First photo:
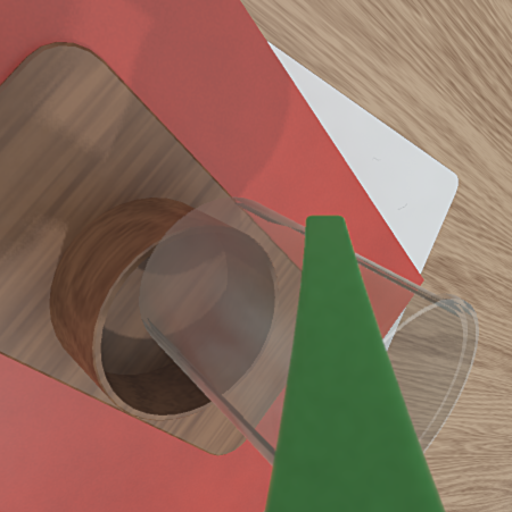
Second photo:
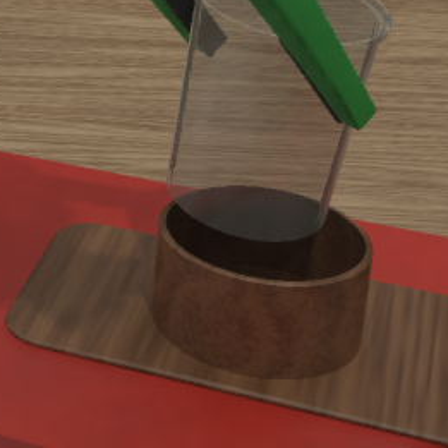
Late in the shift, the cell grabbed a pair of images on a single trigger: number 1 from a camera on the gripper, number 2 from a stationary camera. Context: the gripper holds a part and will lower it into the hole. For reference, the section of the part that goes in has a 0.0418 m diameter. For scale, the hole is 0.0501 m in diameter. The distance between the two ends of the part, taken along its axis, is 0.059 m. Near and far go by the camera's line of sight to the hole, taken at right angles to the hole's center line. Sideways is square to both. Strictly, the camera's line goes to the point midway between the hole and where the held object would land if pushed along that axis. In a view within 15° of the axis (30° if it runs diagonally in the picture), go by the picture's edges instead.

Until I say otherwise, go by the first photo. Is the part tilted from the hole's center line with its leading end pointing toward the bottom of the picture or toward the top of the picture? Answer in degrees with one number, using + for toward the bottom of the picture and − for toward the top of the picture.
-4
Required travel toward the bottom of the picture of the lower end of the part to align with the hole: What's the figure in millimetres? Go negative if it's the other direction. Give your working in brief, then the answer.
Leading end at (216, 277), hole at (197, 326)
Gap along the axis ≈ 2.8 mm
Pushed straight in, it lands at (210, 273)
Its miss has a component of 51.7 px toward the top of the picture
Scale that way ≈ 4.02 px/mm
Offset = 51.7 / 4.02 = 12.9 mm
=> +12.9
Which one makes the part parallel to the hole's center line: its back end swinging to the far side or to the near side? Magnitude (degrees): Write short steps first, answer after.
If it were straight, the part would be seen about 40° from end-on
It's seen about 46° from end-on
Its back end leans 46 - 40 = 6° to the far side, so its leading end points to the near side
=> Near side, 6 deg
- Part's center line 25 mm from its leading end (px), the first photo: (283, 327)
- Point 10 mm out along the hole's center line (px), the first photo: (219, 343)
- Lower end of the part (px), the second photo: (244, 196)
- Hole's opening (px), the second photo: (264, 231)
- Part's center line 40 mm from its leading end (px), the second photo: (275, 64)
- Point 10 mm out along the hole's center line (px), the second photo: (268, 197)
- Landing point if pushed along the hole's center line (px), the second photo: (243, 205)
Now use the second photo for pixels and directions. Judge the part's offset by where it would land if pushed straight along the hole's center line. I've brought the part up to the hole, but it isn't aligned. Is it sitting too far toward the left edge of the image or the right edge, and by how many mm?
The left edge, 5.8 mm
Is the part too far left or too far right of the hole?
left
